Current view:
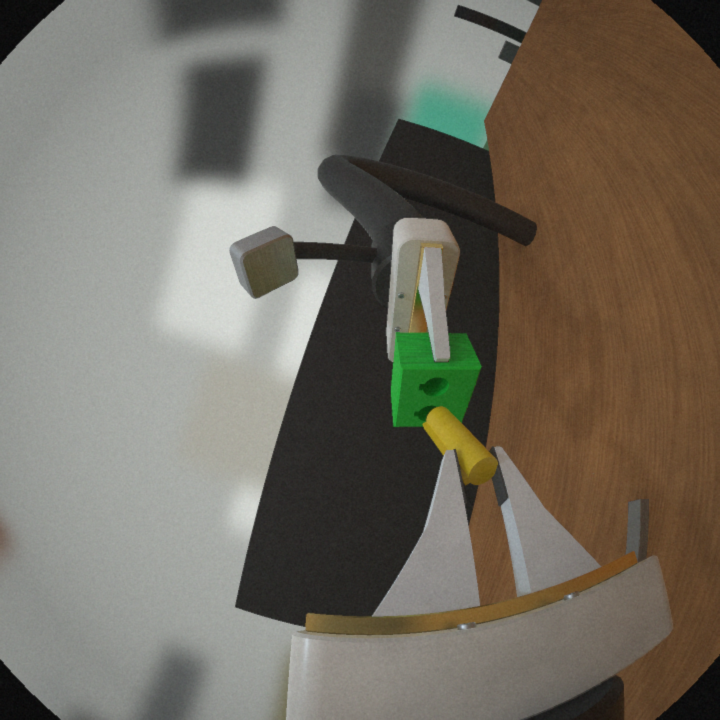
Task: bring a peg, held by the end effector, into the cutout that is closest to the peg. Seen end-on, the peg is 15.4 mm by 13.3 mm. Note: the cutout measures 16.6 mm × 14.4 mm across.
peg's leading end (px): [438, 418]
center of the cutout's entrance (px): [435, 387]
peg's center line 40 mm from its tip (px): [476, 462]
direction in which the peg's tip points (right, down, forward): [-0.15, -0.28, 0.95]

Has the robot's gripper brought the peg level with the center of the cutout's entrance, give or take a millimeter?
no
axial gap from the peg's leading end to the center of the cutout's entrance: 17.6 mm
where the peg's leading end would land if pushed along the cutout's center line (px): [433, 393]

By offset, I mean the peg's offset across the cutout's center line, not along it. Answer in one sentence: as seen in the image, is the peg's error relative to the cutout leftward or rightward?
Its error is leftward.

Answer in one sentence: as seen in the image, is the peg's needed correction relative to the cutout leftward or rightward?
Its needed correction is rightward.

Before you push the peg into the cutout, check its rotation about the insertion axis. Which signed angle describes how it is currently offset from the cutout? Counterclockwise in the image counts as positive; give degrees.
+23°

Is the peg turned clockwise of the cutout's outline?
No.

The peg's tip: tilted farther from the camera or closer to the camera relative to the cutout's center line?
farther

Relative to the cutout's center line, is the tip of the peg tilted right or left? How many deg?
left, 17 deg

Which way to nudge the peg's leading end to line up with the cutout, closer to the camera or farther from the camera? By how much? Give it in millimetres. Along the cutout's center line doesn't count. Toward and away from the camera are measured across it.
closer, 4.7 mm
